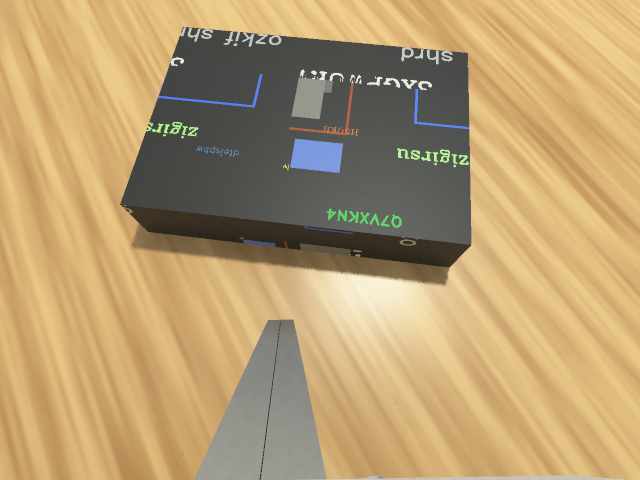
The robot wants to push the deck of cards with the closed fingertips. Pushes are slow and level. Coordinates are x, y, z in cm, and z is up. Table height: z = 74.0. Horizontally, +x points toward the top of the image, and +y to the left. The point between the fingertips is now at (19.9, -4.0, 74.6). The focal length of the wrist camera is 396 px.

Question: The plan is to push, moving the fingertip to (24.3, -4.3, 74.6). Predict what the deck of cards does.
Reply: It slides along with almost no turn.

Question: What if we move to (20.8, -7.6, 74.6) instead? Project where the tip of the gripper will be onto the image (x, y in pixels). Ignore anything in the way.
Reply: (413, 299)

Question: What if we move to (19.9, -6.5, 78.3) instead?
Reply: (402, 299)

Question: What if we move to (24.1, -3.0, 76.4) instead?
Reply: (243, 162)
